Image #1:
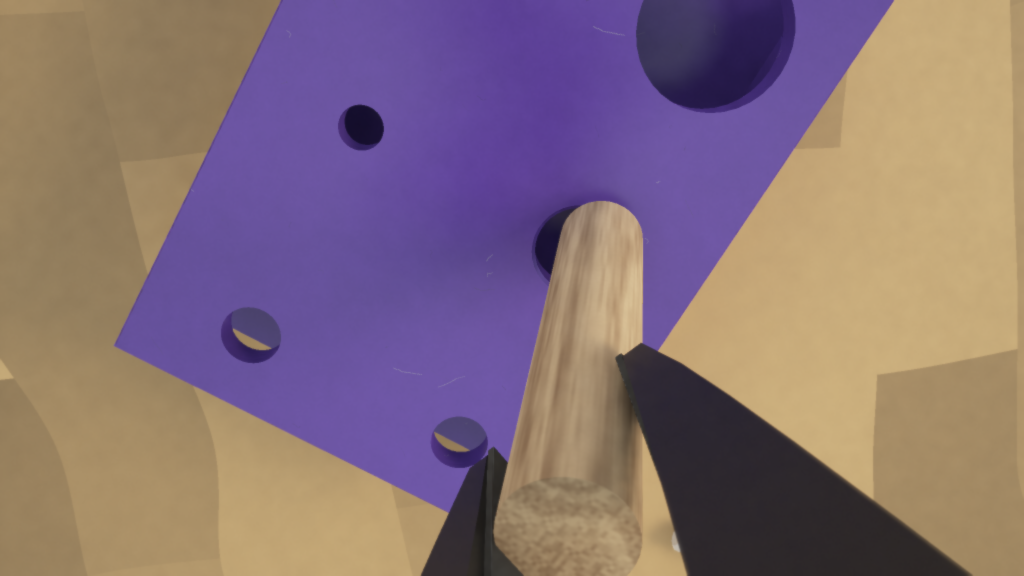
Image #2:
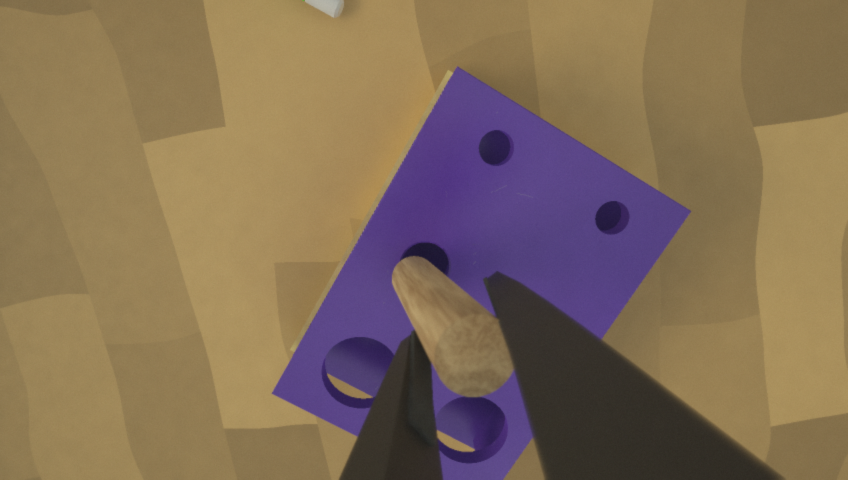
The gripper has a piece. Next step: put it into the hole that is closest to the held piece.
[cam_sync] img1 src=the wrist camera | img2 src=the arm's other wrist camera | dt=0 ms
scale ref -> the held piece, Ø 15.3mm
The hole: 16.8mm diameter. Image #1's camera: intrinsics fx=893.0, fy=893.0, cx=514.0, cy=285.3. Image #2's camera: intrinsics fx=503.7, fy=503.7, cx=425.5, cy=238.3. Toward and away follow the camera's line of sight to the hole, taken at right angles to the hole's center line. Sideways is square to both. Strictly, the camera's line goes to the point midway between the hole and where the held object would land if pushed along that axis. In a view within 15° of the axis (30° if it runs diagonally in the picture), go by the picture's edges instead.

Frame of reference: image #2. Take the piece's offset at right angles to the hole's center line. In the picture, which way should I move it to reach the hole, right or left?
right
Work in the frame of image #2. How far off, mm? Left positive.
3.9 mm
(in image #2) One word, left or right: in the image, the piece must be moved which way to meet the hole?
right
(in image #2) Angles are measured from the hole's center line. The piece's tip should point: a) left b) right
b
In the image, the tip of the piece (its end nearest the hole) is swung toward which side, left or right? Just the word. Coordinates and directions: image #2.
left
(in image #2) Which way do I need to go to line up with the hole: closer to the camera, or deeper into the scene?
Closer to the camera.
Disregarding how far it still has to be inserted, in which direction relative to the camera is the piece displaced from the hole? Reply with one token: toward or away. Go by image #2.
away
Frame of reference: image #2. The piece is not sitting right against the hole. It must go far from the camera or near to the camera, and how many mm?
Near to the camera, by 3.3 mm.
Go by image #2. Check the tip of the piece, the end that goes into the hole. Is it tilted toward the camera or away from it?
Away from it
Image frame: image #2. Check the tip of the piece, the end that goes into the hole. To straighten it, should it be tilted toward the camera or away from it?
Toward the camera
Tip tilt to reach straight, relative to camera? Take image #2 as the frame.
7° toward the camera.
